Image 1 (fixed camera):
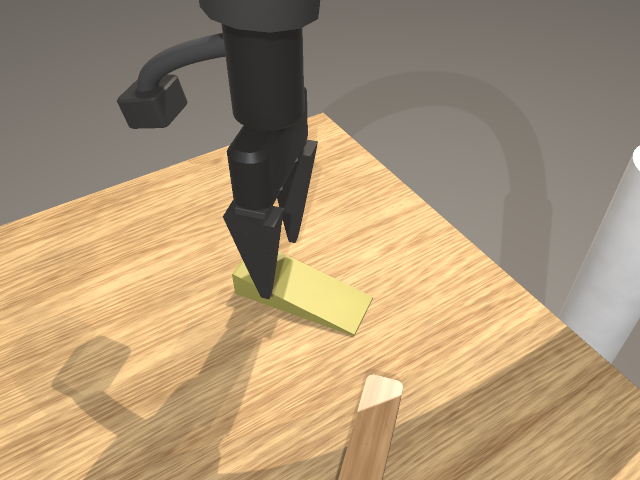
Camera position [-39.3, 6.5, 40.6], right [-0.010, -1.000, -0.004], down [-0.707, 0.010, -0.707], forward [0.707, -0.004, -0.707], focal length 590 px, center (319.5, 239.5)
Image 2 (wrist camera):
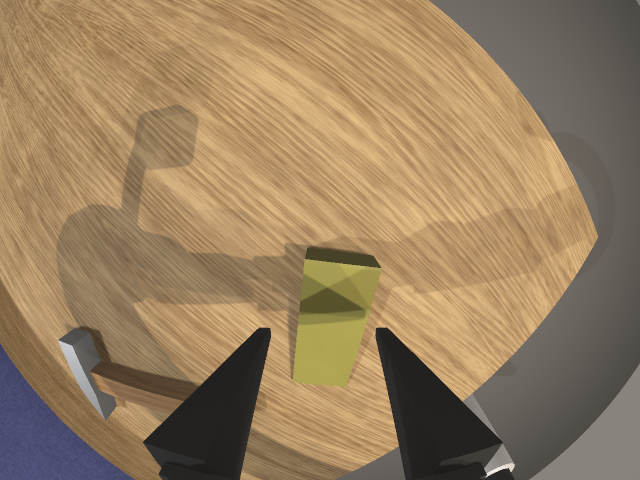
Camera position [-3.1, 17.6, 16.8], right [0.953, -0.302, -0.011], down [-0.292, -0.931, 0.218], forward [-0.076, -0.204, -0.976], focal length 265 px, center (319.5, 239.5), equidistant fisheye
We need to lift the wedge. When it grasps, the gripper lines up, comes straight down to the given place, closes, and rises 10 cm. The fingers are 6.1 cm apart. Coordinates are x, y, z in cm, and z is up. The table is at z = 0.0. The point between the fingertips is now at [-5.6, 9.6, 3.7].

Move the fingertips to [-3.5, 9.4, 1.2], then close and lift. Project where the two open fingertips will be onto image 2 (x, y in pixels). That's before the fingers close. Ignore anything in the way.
[307, 306] and [398, 304]

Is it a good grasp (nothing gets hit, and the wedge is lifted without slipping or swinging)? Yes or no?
No
